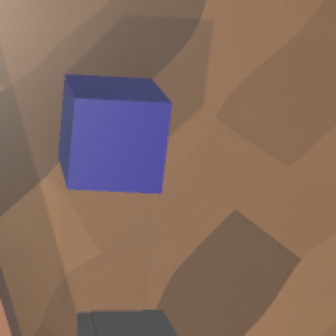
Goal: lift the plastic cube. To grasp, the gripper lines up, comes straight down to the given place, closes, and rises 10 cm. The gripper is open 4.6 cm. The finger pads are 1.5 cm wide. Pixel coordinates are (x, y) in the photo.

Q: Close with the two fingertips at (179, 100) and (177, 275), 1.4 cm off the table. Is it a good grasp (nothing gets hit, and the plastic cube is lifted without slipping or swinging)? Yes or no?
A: No
